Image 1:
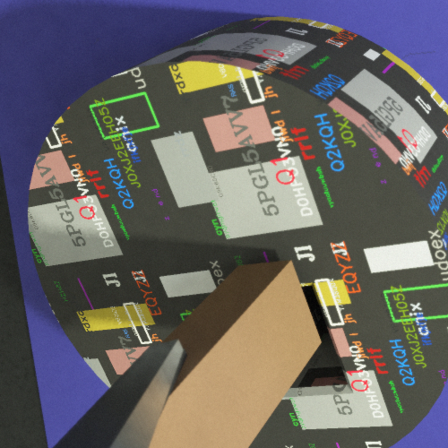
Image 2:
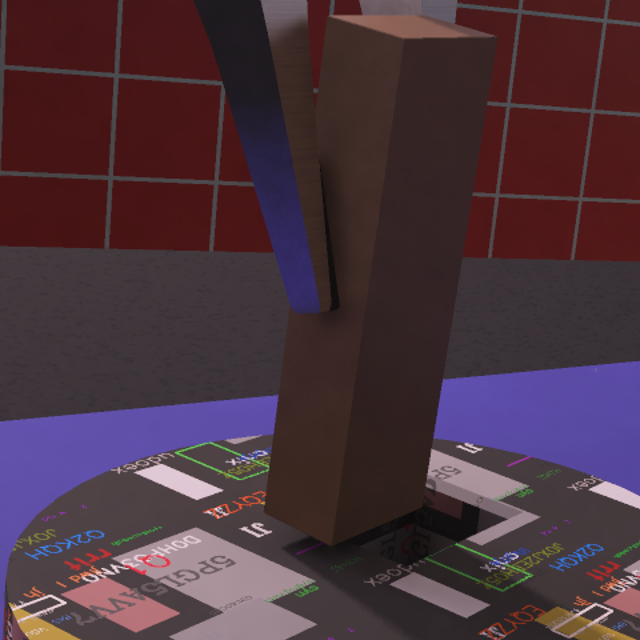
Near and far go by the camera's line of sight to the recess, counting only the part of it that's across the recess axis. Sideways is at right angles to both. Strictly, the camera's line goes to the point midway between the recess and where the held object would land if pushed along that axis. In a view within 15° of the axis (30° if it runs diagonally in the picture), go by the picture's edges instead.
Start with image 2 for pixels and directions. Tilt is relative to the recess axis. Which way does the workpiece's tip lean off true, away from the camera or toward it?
Away

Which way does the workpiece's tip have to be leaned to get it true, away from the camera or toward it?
Toward

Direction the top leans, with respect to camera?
Toward the camera.

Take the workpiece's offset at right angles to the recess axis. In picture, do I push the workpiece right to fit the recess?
Yes

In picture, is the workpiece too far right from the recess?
No

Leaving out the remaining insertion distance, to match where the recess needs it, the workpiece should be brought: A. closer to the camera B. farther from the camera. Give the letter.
B

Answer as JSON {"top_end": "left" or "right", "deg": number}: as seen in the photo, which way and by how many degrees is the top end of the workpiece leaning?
{"top_end": "right", "deg": 2}

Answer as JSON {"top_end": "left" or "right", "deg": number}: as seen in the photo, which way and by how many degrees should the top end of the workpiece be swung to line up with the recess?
{"top_end": "left", "deg": 2}

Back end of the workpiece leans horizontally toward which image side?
Right
